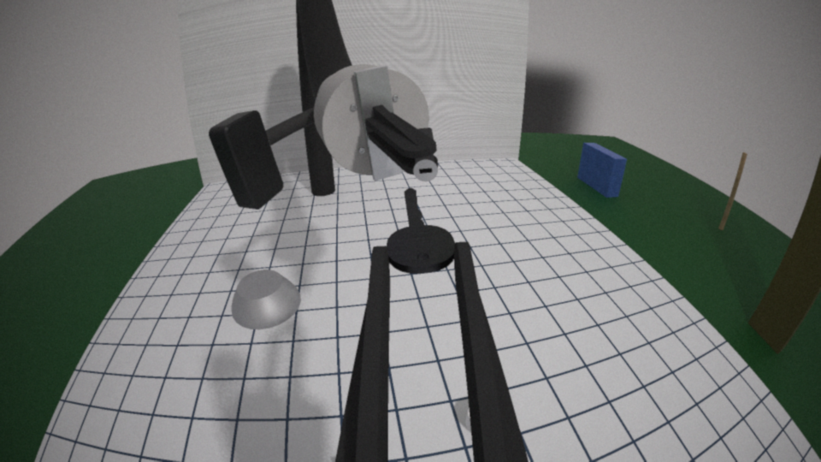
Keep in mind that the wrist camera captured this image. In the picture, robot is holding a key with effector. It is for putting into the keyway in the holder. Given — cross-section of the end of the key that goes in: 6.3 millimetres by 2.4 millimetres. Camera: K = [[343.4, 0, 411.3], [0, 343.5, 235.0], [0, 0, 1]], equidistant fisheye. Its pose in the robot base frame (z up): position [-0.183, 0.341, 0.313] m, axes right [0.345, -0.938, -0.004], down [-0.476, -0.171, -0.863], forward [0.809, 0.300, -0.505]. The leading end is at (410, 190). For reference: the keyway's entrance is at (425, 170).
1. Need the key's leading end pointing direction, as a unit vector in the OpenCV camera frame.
[-0.09, -0.57, 0.82]
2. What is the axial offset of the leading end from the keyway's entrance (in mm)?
10.6 mm
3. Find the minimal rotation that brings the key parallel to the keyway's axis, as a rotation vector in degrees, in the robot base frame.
[1, -1, -5]
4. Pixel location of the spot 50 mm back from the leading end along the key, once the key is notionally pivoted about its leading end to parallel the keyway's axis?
(409, 256)
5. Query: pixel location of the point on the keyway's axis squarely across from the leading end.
(426, 180)
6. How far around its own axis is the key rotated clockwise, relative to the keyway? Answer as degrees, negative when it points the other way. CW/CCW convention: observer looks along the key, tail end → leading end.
3.3
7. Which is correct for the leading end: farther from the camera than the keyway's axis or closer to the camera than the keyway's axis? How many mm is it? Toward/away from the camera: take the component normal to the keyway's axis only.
Farther, 5.0 mm
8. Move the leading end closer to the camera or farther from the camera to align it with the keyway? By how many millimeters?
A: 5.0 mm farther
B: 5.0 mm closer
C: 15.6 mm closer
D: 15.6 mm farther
B
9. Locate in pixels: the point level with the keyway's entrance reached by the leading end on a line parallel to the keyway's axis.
(410, 180)
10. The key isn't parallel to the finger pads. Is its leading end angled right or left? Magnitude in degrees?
Left, 4.5°
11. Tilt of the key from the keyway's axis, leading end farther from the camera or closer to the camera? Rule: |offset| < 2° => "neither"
neither
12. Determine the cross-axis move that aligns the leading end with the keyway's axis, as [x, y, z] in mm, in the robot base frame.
[2.2, -7.4, 5.3]
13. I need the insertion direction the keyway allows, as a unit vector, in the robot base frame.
[0.93, 0.34, 0.10]
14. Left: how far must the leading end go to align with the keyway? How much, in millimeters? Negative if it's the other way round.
-7.9
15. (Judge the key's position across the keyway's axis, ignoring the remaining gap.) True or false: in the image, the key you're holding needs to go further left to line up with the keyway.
False
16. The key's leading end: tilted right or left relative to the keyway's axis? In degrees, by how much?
Left, 5.0°
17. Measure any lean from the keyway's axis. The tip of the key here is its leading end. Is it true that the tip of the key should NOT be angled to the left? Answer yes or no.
yes
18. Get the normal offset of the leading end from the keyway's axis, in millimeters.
9.4 mm
